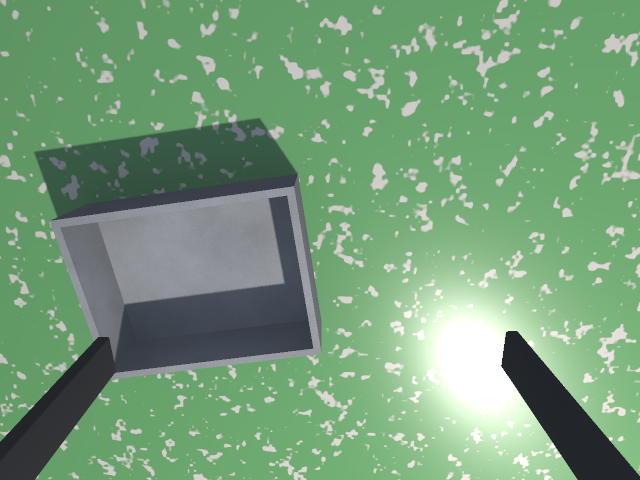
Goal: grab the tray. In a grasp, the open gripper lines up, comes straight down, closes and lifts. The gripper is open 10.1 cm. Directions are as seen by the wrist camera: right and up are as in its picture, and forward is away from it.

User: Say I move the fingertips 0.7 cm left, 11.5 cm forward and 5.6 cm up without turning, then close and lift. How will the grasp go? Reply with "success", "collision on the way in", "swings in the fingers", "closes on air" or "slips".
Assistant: collision on the way in

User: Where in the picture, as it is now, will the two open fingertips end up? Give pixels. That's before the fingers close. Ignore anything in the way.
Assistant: (207, 191) and (395, 188)

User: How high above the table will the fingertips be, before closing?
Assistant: 1.2 cm
